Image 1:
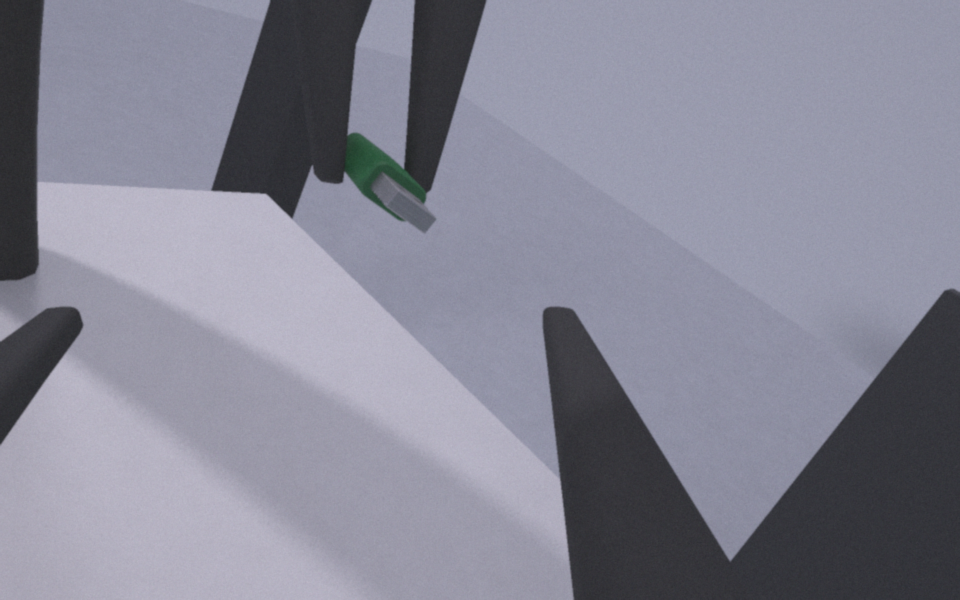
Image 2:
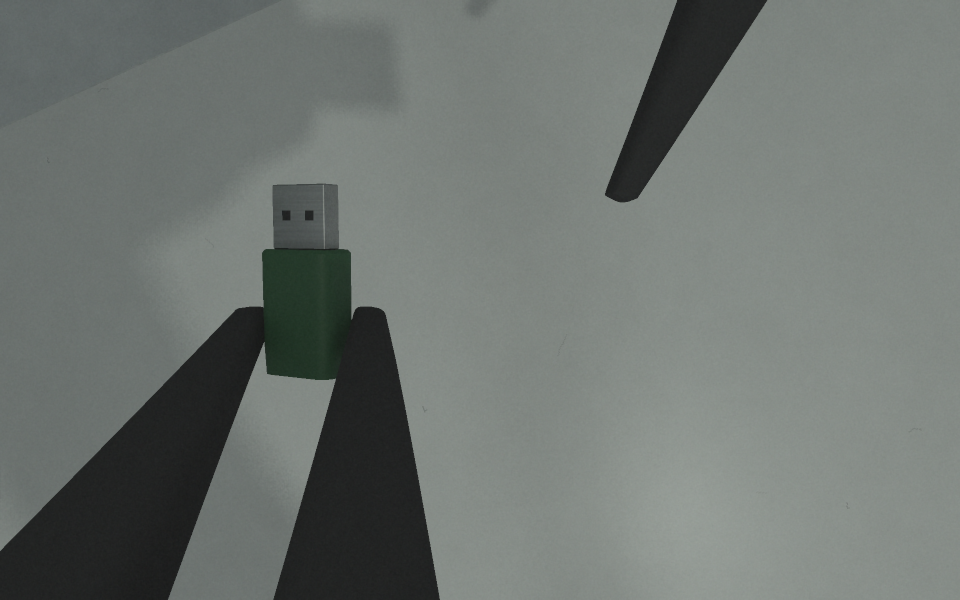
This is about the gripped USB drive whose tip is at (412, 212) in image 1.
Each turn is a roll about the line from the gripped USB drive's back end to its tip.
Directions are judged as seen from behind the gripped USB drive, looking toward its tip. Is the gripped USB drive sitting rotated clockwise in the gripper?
No

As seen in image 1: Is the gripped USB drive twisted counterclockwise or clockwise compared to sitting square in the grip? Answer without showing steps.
Clockwise
